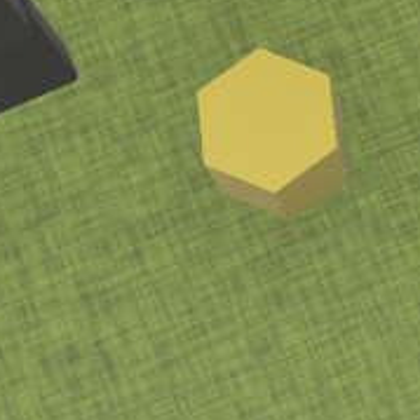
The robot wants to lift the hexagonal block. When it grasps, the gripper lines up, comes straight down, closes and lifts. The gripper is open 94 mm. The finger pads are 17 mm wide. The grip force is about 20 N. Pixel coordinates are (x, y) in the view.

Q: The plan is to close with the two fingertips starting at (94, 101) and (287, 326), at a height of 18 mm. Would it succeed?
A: No.
